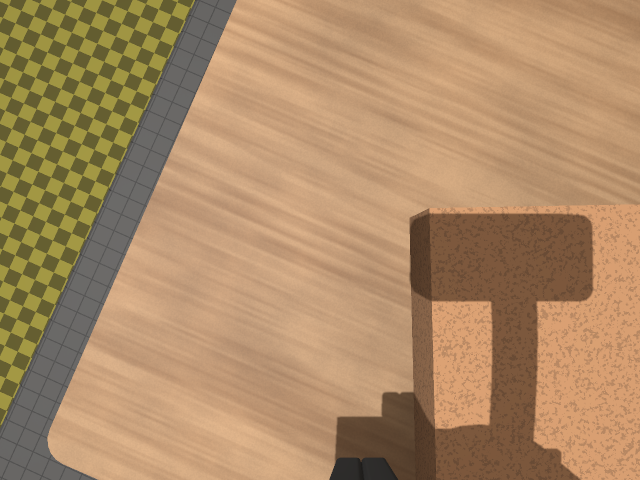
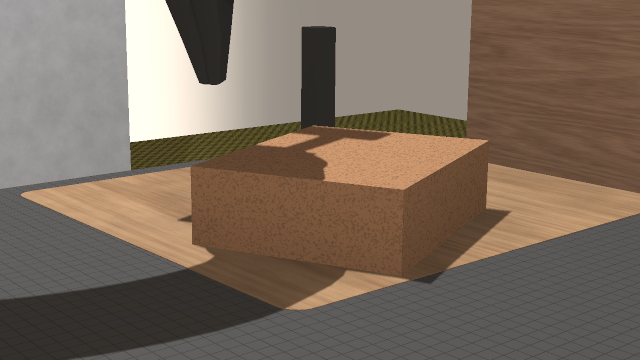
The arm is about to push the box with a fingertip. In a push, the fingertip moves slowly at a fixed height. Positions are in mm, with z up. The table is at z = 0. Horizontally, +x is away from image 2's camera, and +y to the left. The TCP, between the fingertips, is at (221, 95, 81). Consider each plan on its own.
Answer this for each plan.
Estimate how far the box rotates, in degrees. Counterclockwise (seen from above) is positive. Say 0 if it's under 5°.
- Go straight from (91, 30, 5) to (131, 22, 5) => 0
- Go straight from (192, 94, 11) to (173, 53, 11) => 16
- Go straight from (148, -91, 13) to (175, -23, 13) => 0
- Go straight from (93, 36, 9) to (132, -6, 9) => 15
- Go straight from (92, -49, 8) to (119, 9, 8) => -20
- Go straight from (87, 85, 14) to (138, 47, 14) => 0
